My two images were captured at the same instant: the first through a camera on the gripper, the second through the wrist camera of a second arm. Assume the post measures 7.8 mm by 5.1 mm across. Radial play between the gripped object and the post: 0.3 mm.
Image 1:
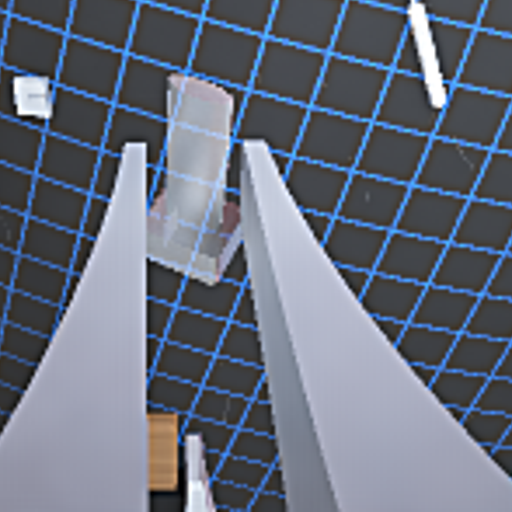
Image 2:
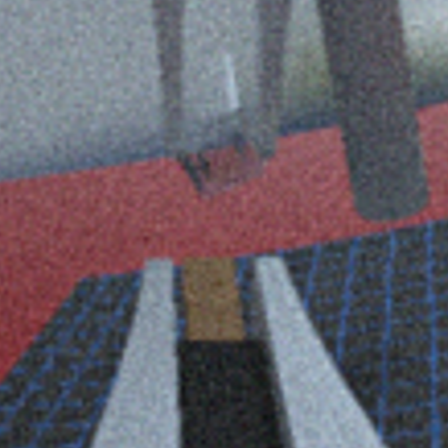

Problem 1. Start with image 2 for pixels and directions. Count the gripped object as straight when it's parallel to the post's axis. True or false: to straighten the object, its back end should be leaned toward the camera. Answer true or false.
false
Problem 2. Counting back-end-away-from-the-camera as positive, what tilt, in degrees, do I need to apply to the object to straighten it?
11 degrees
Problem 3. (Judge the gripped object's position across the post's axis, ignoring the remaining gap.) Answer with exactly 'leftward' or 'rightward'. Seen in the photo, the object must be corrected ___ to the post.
leftward
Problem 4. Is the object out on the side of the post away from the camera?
Yes
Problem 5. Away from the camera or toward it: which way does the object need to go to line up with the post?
toward
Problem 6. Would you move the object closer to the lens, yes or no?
Yes
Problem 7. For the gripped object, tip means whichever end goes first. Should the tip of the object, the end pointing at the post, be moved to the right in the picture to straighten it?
Yes
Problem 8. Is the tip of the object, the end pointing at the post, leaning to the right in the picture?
No
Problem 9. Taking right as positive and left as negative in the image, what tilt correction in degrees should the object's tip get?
2°
